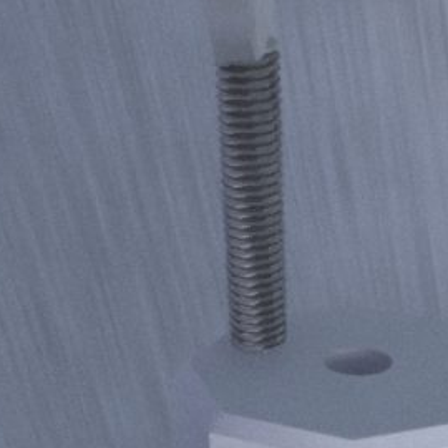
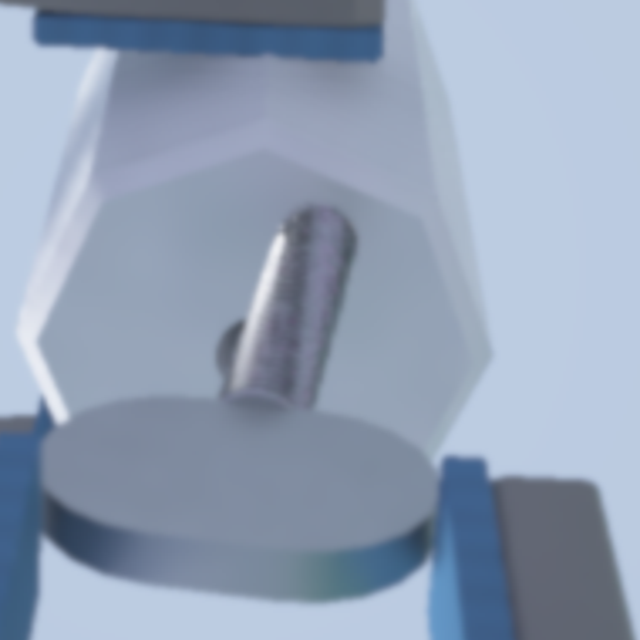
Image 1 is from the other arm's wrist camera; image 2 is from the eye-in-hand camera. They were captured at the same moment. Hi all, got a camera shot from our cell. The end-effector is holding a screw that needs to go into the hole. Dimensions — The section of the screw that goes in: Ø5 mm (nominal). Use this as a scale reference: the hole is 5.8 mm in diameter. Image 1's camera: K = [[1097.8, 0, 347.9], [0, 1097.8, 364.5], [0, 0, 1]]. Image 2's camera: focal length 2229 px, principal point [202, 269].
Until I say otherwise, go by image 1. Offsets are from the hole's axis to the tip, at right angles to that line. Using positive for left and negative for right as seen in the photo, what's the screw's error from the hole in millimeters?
+8.3 mm

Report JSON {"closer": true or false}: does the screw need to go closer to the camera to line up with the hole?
{"closer": true}

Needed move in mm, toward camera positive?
3.5 mm

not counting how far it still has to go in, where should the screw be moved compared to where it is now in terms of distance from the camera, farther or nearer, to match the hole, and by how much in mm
nearer, 3.5 mm

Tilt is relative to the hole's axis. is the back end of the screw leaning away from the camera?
no

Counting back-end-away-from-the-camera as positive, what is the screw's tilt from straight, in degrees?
-8 degrees
